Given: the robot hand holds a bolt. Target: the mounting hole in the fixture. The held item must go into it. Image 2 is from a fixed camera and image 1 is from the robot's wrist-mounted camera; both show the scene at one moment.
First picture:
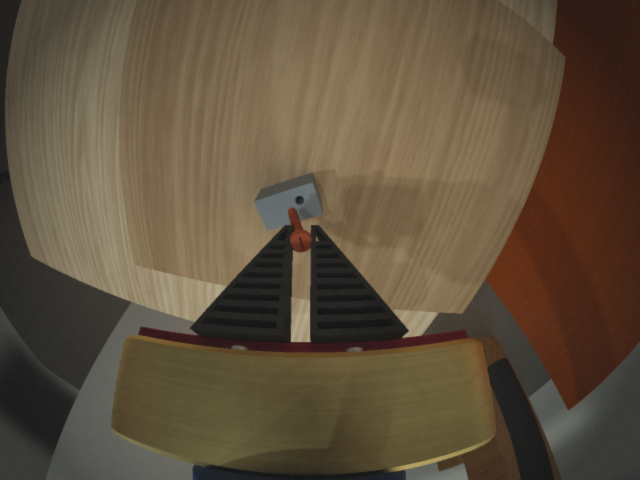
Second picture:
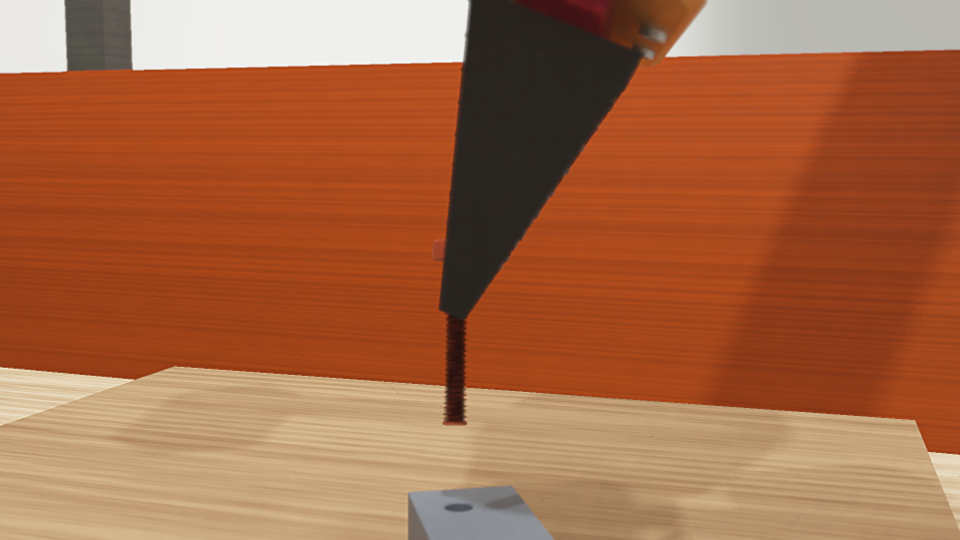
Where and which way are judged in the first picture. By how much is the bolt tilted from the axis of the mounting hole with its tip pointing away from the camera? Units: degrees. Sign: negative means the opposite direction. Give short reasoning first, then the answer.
Tip at (292, 211)
30 mm back along its center line: (300, 237)
If it were straight, that would be at (287, 238)
The difference has a component of 2.6 px nearer to the camera
At about 1.98 px/mm, that's 2.6 / 1.98 = 1.3 mm
Its back end leans asin(1.3 / 30) = 2° that way, so its tip points further from the camera
Answer: 2

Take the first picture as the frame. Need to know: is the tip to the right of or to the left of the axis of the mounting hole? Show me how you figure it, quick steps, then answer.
Tip at (292, 211), mounting hole at (299, 200)
Gap along the axis ≈ 17.2 mm
Pushed straight in, it lands at (294, 199)
Its miss has a component of 5.5 px to the left
Scale that way ≈ 1.65 px/mm
Offset = 5.5 / 1.65 = 3.3 mm
Answer: Left

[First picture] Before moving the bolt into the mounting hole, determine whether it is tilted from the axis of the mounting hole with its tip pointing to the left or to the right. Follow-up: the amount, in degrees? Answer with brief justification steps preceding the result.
Tip at (292, 211)
30 mm back along its center line: (300, 237)
If it were straight, that would be at (287, 238)
The difference has a component of 12.7 px to the right
At about 2.28 px/mm, that's 12.7 / 2.28 = 5.6 mm
Its back end leans asin(5.6 / 30) = 11° that way, so its tip points to the left
Answer: Left, 11 degrees
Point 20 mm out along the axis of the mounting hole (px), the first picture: (297, 214)
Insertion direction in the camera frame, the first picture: [-0.02, -0.50, 0.86]
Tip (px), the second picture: (454, 424)
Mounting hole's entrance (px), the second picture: (458, 506)
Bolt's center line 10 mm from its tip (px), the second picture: (455, 372)
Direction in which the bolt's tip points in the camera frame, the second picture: [-0.01, 1.00, -0.08]
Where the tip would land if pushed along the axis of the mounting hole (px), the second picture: (454, 512)
